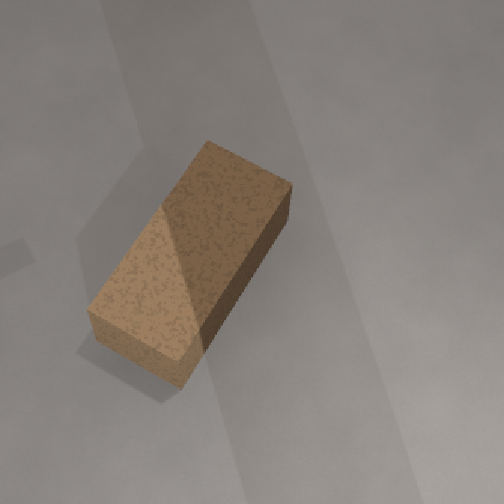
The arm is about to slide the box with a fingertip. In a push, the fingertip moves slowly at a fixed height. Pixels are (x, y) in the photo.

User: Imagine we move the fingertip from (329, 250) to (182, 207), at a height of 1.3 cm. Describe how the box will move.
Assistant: It slides, and turns counterclockwise by about 50° (seen from above).
